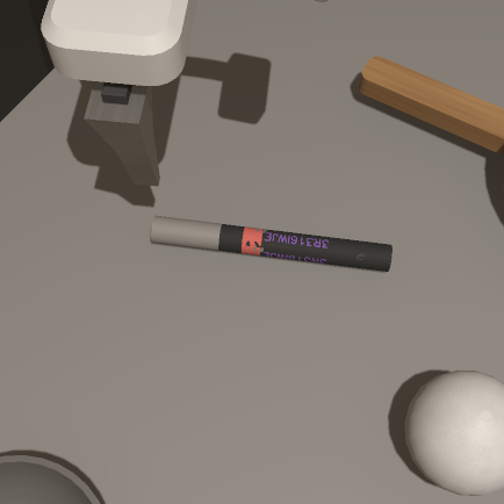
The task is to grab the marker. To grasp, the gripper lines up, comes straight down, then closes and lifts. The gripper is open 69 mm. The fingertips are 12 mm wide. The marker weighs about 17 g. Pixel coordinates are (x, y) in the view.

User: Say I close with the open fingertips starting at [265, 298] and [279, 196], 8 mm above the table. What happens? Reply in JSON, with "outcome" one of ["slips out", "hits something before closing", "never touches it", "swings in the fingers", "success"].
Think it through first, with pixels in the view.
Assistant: Way in: clear.
The fingers overlap it by 9 mm from their tips.
Width at the pads: 15 mm
Once gripped, the pads press on it head-on.
Weight: about 17 g
Center of mass: [270, 243], 2 mm horizontally from the middle of where it's gripped
The pads can hold that.
Answer: {"outcome": "success"}
